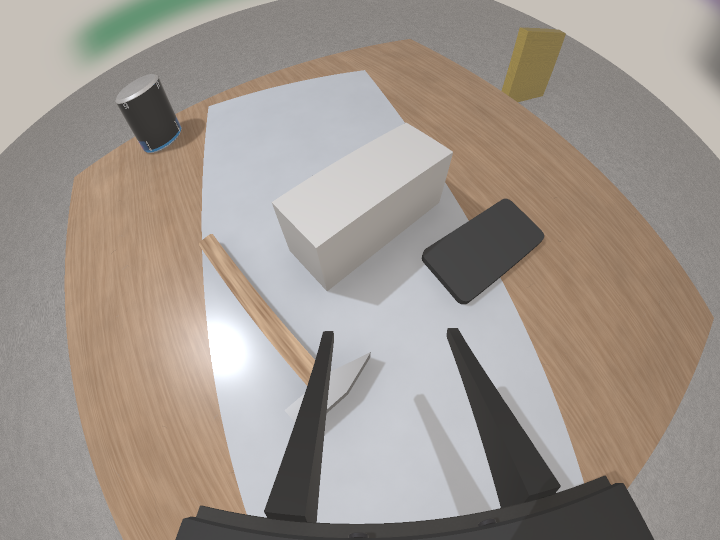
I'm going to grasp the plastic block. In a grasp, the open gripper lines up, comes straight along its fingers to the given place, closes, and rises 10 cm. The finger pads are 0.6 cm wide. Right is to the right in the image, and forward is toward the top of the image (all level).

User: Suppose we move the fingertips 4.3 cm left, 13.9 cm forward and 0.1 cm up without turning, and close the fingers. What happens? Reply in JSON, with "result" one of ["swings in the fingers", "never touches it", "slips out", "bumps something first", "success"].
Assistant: {"result": "never touches it"}

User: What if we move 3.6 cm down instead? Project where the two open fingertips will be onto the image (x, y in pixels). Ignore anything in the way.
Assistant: [338, 350] and [433, 347]

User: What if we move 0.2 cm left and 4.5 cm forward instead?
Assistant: [332, 262] and [434, 260]

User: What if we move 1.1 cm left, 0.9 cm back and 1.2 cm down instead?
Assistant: [315, 355] and [424, 353]

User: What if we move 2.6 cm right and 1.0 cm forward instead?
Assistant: [381, 316] and [487, 312]
